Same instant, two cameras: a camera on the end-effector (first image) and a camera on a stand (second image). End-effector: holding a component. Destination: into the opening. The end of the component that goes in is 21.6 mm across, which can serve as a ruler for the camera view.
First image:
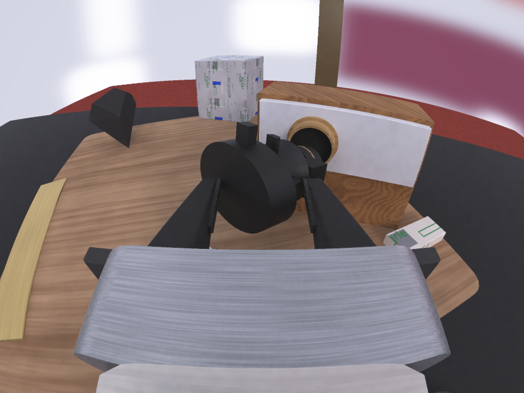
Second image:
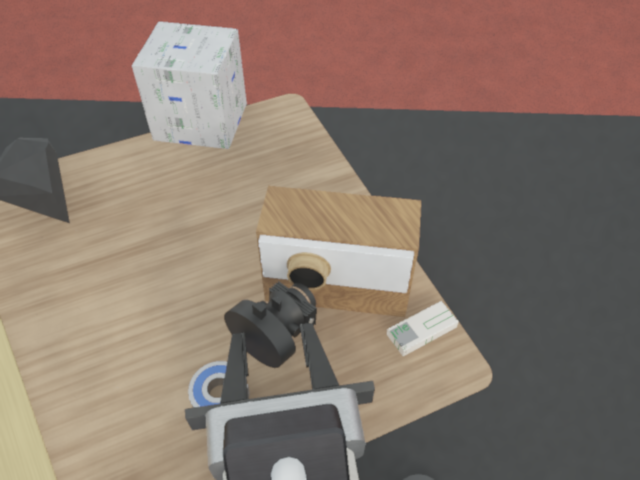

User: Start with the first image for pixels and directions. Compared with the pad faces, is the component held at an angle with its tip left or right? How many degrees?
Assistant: 49° right

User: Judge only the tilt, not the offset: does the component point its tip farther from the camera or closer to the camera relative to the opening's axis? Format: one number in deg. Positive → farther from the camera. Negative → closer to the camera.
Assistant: 3

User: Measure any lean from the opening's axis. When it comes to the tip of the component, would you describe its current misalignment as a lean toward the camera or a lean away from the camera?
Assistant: Away

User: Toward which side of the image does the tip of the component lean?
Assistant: Right

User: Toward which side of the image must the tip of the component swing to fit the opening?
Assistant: Left

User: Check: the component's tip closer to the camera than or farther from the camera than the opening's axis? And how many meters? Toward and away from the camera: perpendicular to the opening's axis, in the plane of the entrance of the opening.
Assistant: 0.005 m farther
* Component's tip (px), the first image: (307, 164)
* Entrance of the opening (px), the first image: (310, 147)
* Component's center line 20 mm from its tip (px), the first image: (280, 172)
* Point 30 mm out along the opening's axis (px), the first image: (301, 174)
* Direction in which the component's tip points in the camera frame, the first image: [0.76, -0.26, 0.60]
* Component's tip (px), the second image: (304, 296)
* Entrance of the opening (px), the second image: (306, 278)
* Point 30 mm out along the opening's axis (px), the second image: (299, 316)
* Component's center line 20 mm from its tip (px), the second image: (284, 313)
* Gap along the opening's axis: 0.011 m
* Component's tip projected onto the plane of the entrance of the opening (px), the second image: (307, 282)
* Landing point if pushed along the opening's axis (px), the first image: (310, 155)
